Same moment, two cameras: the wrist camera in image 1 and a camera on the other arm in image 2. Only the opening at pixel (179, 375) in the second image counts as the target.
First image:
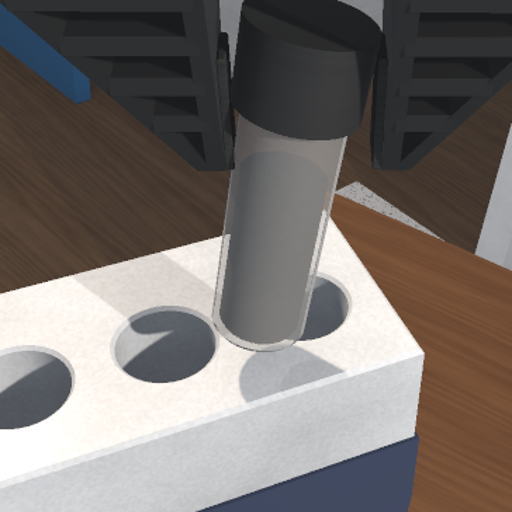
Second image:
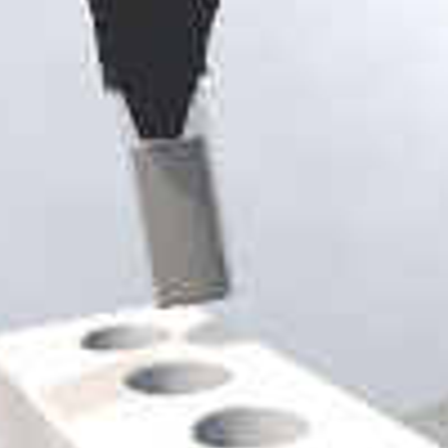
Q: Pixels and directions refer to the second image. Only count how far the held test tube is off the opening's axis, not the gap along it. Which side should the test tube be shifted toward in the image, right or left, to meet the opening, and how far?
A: Left, 3 mm

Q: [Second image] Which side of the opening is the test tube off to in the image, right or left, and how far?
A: Right, 3 mm

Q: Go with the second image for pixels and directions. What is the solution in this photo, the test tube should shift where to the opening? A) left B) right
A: A

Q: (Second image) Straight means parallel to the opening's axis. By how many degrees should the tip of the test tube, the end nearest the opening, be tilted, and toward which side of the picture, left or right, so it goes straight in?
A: 6° to the left

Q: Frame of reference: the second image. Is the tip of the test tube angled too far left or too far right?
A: Too far right

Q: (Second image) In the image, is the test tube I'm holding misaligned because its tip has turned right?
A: Yes

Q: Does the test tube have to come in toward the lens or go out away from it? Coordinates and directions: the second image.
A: in

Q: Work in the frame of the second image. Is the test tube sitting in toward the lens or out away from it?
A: out

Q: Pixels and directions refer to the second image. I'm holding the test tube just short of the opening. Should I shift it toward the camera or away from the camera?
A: I should shift it toward the camera.

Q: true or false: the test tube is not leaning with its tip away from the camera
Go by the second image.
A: true
